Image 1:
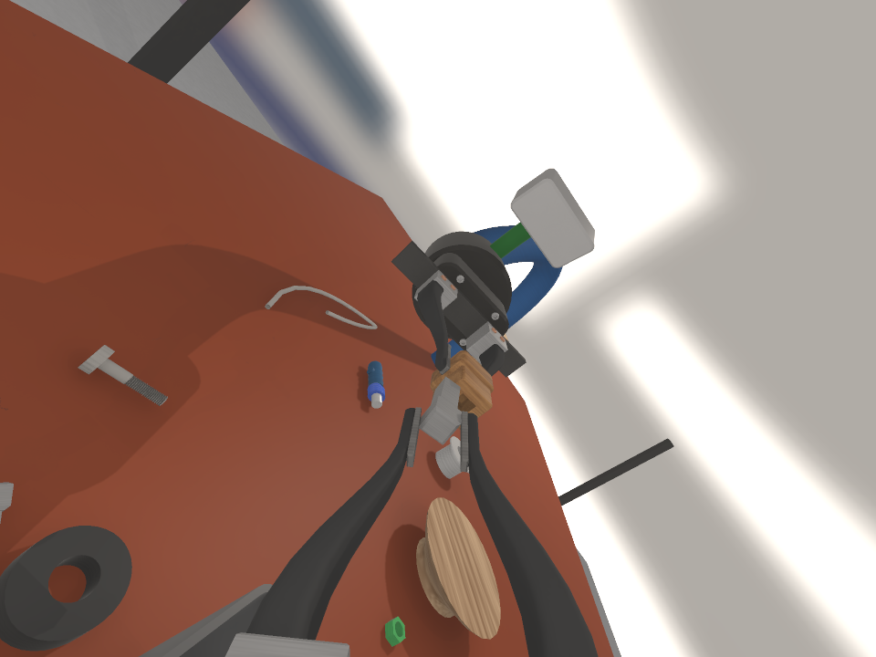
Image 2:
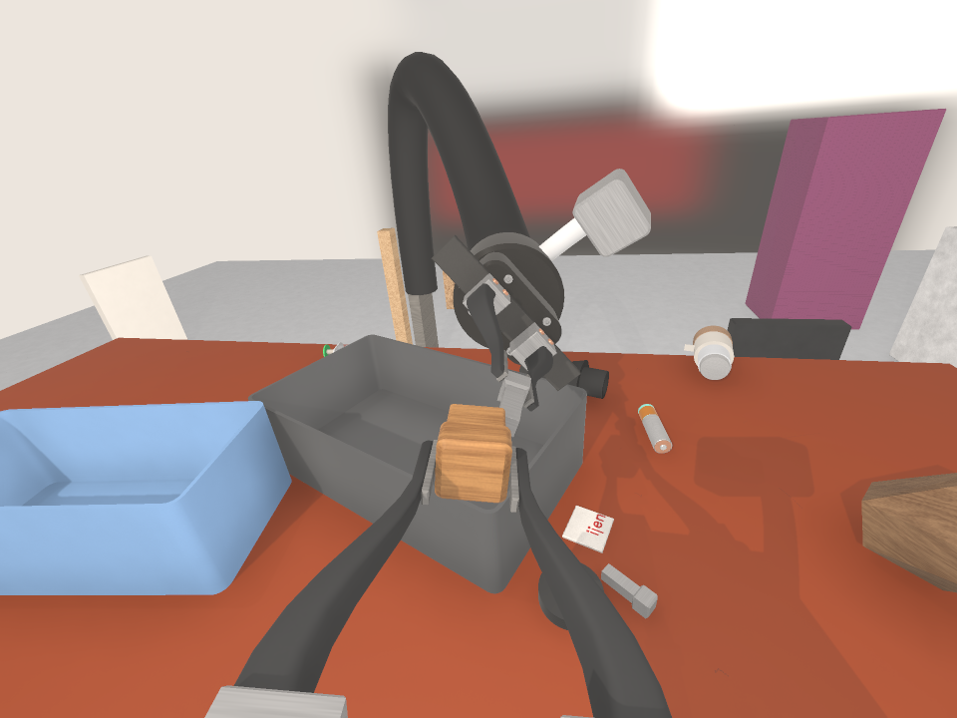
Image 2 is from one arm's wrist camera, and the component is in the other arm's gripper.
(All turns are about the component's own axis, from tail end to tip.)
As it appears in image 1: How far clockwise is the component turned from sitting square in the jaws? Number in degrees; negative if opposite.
32
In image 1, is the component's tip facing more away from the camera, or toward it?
Away
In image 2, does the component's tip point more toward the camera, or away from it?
Toward
